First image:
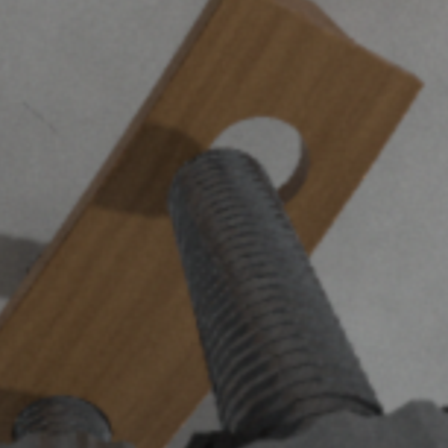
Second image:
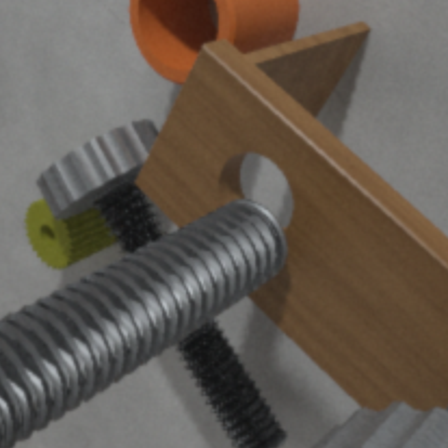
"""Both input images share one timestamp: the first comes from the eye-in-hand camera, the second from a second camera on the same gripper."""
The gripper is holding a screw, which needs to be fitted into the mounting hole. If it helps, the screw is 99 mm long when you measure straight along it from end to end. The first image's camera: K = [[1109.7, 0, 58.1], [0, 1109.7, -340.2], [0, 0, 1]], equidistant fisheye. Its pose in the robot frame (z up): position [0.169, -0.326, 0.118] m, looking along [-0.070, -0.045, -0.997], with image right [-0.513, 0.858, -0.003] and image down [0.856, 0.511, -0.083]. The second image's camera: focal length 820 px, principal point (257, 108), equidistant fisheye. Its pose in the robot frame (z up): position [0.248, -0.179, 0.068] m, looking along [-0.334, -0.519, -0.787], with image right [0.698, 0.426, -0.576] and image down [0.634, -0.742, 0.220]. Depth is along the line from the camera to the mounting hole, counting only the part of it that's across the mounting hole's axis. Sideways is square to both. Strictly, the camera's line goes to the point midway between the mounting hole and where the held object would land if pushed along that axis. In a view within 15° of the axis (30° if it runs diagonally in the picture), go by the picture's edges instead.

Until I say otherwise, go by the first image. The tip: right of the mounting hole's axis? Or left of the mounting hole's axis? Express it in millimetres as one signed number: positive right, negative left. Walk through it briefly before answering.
Tip at (219, 192), mounting hole at (257, 166)
Gap along the axis ≈ 3.9 mm
Pushed straight in, it lands at (215, 183)
Its miss has a component of 44.9 px left
Scale that way ≈ 6.56 px/mm
Offset = 44.9 / 6.56 = 6.8 mm
Final answer: -6.8
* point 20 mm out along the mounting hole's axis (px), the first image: (281, 217)
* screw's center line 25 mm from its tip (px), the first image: (244, 265)
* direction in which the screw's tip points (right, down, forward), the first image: [0.00, 0.07, 1.00]
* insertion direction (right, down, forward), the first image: [0.00, 0.08, 1.00]
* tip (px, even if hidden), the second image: (253, 239)
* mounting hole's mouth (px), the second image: (254, 196)
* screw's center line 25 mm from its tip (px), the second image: (160, 293)
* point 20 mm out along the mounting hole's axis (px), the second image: (183, 233)
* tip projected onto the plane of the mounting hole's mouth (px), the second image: (265, 231)
